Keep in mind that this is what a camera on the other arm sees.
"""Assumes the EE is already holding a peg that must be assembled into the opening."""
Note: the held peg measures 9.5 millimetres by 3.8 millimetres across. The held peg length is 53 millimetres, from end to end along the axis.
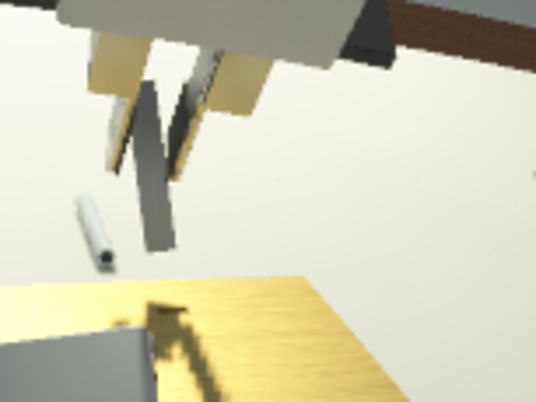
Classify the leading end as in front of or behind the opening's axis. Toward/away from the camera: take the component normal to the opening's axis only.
Behind

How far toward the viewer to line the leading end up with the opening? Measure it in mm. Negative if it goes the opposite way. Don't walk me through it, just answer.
12

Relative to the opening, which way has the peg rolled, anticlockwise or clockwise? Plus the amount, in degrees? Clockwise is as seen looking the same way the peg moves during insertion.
Hard to tell from this view: probably between 24 degrees clockwise and 29 degrees anticlockwise. A closer look or another angle would help.

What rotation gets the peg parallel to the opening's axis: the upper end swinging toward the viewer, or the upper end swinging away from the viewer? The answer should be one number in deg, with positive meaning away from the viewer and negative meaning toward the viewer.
-15

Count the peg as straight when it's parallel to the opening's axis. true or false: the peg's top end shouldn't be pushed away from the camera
true

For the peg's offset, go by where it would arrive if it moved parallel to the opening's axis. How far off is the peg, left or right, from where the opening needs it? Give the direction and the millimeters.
7 mm left

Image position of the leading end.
(160, 250)

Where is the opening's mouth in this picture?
(172, 309)

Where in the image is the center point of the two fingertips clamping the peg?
(142, 155)

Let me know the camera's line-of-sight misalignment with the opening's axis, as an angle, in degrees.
60

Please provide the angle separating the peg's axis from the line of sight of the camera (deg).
79

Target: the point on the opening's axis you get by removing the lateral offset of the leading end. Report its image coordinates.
(179, 271)

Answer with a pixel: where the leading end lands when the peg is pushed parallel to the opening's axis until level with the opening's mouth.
(154, 287)
